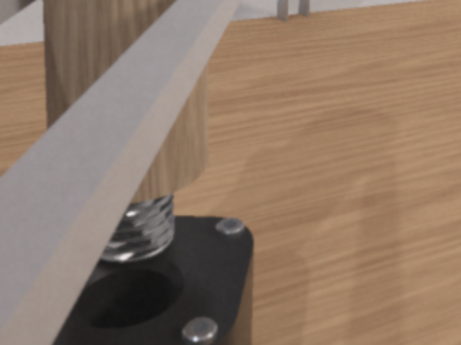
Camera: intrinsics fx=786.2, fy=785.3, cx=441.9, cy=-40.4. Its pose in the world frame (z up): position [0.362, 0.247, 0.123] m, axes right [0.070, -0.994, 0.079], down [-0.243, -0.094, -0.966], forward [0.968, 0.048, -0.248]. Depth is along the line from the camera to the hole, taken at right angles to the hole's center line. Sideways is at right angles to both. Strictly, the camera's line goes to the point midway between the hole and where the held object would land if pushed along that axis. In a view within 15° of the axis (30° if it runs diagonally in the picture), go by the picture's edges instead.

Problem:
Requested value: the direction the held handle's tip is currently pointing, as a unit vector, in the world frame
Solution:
[0.00, 0.00, -1.00]
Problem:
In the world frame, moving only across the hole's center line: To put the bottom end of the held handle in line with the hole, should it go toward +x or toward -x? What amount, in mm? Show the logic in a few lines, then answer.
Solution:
Move to the right ≈ -1.3 mm, along [0.43, -0.90, 0.00]
Move further from the camera ≈ -13.9 mm, along [0.90, 0.43, 0.00]
x: -1.3 × 0.43 + -13.9 × 0.9 = -13.1 mm
=> -x, 13.1 mm
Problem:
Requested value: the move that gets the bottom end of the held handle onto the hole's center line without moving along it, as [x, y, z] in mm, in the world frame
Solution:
[-13.0, -4.8, 0.0]
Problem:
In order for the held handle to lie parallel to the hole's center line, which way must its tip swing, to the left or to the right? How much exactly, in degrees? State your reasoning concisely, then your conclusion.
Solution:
Tip at [132, 241]
50 mm back along its center line: [128, 2]
If it were straight, that would be at [127, 2]
The difference has a component of 0.8 px to the right
At about 5.87 px/mm, that's 0.8 / 5.87 = 0.1 mm
Its rear end leans asin(0.1 / 50) = 0° that way
=> 0°
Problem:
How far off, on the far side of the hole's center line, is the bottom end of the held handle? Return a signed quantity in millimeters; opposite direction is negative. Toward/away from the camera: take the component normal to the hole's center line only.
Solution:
13.9
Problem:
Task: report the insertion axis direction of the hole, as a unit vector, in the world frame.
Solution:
[0.00, 0.00, -1.00]
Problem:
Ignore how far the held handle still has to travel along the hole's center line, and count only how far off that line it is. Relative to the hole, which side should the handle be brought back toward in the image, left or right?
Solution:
Left
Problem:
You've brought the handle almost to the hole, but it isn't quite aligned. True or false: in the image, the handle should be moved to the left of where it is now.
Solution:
True
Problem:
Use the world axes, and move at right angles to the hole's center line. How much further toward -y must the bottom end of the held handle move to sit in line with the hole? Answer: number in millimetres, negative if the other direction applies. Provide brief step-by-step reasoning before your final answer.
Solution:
Move to the right ≈ -1.3 mm, along [0.43, -0.90, 0.00]
Move further from the camera ≈ -13.9 mm, along [0.90, 0.43, 0.00]
y: -1.3 × -0.9 + -13.9 × 0.43 = -4.8 mm
=> 4.8
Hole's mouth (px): [126, 289]
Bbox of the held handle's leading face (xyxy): [92, 220, 170, 263]
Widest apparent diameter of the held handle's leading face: 79 px
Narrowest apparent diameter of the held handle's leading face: 41 px
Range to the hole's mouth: 16.7 cm
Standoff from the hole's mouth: 0.8 mm
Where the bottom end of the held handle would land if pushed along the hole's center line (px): [132, 244]
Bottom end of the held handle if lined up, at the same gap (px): [126, 286]
